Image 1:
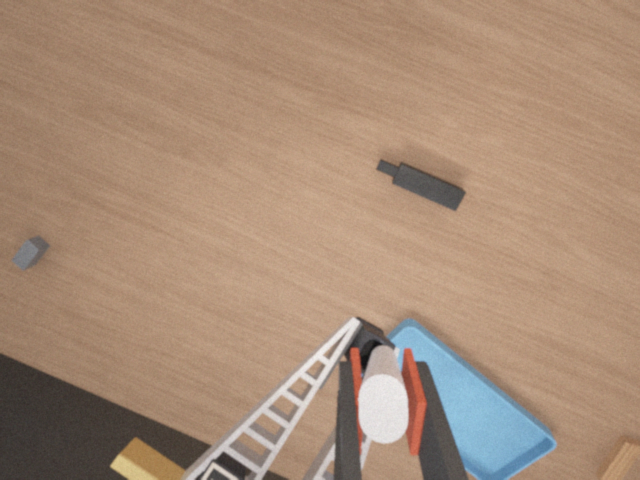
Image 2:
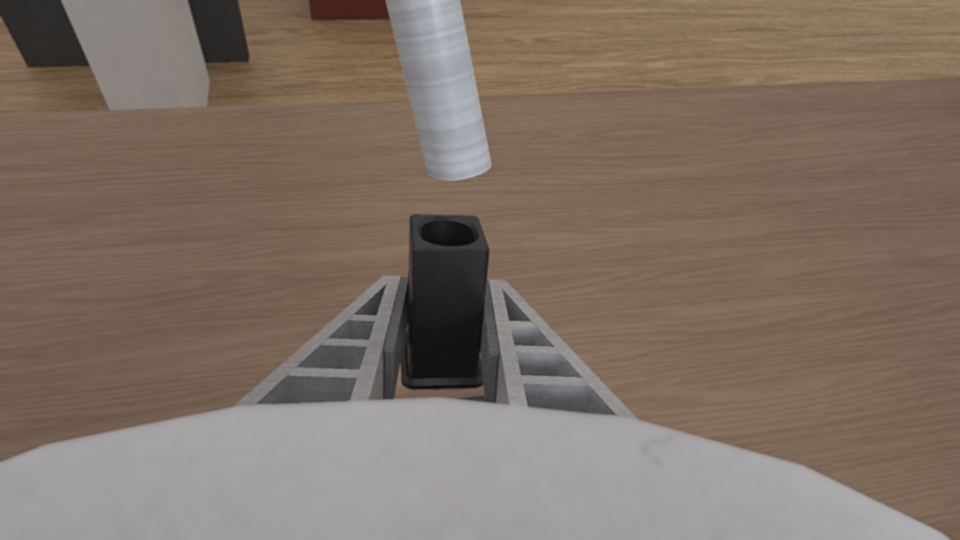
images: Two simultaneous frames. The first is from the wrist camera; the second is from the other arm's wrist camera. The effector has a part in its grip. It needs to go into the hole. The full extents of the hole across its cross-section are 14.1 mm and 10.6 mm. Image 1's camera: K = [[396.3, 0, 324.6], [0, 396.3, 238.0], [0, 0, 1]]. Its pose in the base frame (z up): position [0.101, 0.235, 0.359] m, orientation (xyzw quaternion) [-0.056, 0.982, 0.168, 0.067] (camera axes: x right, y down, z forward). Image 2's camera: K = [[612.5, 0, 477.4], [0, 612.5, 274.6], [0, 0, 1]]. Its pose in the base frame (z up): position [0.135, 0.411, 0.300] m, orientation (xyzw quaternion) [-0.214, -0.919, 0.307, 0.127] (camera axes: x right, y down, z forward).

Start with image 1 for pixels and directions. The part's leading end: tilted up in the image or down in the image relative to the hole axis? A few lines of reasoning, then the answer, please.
Leading end at (383, 363)
50 mm back along its center line: (383, 384)
If it were straight, that would be at (424, 411)
The difference has a component of 25.5 px up in the image
At about 3.58 px/mm, that's 25.5 / 3.58 = 7.1 mm
Its back end leans asin(7.1 / 50) = 8° that way, so its leading end points down in the image
Answer: Down

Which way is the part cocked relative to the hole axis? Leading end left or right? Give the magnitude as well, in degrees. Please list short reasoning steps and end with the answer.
Leading end at (383, 363)
50 mm back along its center line: (383, 384)
If it were straight, that would be at (424, 411)
The difference has a component of 38.8 px left
At about 3.46 px/mm, that's 38.8 / 3.46 = 11.2 mm
Its back end leans asin(11.2 / 50) = 13° that way, so its leading end points right
Answer: Right, 13 degrees

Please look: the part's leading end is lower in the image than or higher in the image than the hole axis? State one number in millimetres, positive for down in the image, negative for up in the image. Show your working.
Leading end at (383, 363), hole at (373, 356)
Gap along the axis ≈ 12.3 mm
Pushed straight in, it lands at (377, 355)
Its miss has a component of 0.7 px up in the image
Scale that way ≈ 2.31 px/mm
Offset = 0.7 / 2.31 = 0.3 mm
Answer: -0.3

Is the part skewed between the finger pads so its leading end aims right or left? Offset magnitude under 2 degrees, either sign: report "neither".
Right

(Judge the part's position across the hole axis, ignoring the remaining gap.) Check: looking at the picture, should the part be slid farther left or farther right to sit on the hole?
Farther left

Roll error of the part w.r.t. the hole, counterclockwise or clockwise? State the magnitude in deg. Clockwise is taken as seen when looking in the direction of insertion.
Counterclockwise, 29 degrees

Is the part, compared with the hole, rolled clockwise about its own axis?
No

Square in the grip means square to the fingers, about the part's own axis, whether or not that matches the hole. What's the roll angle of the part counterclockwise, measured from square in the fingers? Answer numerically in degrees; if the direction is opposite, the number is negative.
0
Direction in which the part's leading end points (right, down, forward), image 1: [0.15, 0.18, 0.97]
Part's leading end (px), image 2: (458, 168)
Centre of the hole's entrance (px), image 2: (447, 230)
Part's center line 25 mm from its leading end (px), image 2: (429, 31)
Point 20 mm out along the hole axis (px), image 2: (453, 129)
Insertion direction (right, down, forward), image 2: [-0.08, 0.89, 0.44]
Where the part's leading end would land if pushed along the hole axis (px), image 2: (455, 228)
